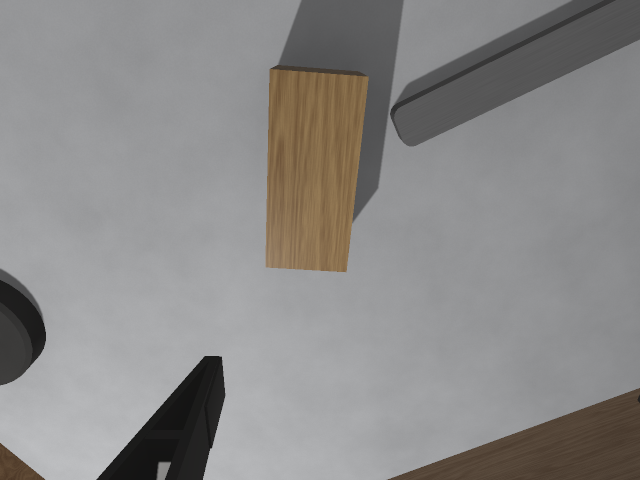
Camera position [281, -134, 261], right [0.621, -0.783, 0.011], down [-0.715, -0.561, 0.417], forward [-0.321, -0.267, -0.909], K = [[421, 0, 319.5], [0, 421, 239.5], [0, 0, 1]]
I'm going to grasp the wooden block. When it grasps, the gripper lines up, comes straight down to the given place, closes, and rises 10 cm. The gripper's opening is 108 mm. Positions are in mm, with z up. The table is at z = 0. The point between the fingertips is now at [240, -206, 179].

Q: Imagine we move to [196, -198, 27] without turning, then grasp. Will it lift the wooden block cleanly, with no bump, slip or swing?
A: Yes
